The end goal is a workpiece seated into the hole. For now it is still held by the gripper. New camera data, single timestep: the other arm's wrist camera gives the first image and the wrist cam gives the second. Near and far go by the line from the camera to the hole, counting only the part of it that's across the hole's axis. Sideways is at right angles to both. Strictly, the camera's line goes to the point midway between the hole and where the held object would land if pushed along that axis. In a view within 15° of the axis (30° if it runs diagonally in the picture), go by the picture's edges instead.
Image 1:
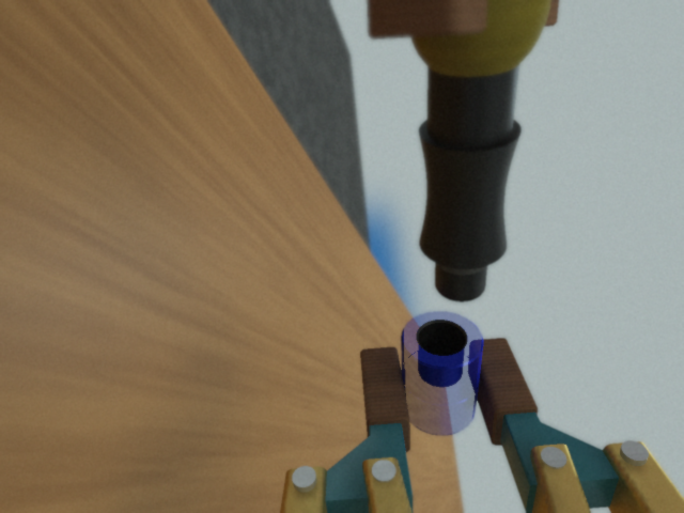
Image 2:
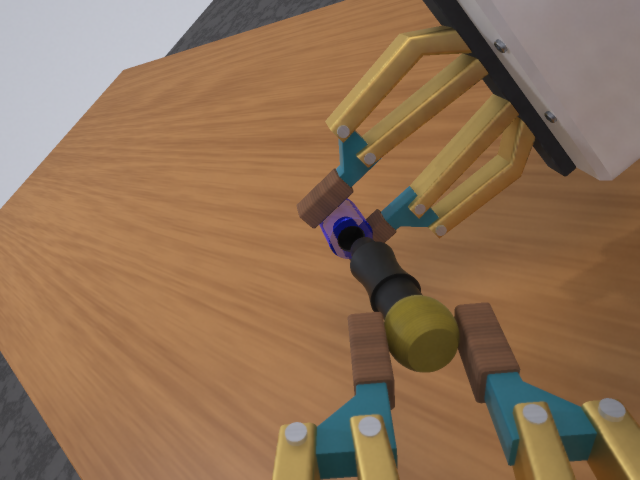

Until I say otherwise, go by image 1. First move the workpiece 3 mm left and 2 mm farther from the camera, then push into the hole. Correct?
Yes. It's already straight, so go ahead.
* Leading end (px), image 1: (459, 286)
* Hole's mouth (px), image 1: (441, 337)
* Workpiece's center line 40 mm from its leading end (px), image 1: (471, 86)
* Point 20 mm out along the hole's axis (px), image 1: (445, 265)
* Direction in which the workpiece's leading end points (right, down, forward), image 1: [0.09, 0.79, 0.60]
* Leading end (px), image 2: (363, 249)
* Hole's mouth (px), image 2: (351, 239)
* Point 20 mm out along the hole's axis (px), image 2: (365, 262)
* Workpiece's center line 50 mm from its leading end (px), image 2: (418, 329)
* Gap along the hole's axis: 17 mm
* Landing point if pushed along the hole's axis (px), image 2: (351, 230)
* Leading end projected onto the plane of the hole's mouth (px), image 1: (455, 344)
